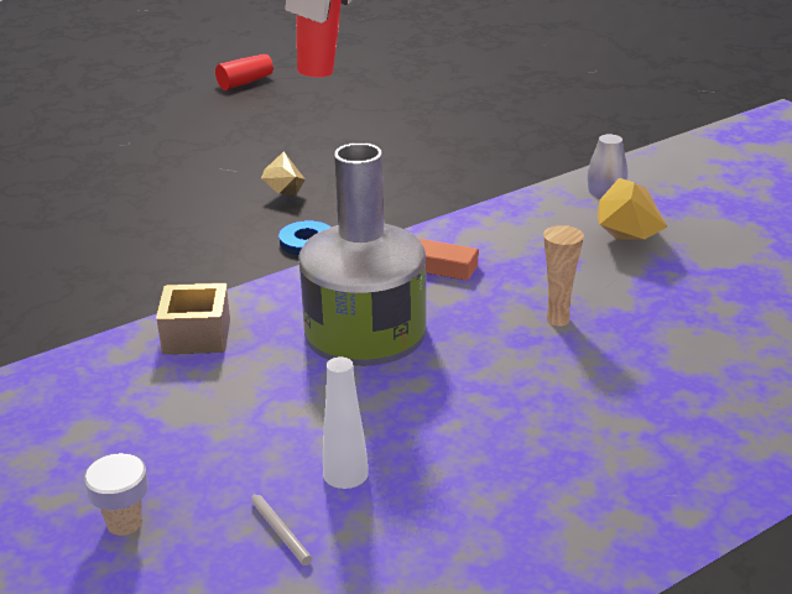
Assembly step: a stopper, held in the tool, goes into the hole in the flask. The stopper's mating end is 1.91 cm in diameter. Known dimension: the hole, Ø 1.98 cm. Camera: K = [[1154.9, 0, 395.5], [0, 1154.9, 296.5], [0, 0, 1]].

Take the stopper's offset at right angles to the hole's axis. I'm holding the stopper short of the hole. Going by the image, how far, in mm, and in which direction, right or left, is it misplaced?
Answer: 18 mm, left

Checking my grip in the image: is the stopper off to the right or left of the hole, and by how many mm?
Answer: Left, 18 mm

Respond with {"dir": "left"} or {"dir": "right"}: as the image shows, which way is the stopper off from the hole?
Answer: {"dir": "left"}

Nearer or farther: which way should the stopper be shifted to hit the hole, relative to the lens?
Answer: Nearer

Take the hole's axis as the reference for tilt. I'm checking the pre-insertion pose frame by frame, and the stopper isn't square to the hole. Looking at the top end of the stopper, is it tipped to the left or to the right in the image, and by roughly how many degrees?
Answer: To the right, about 6.0°

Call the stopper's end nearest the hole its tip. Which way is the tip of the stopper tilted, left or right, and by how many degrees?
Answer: Left, 6.0 degrees
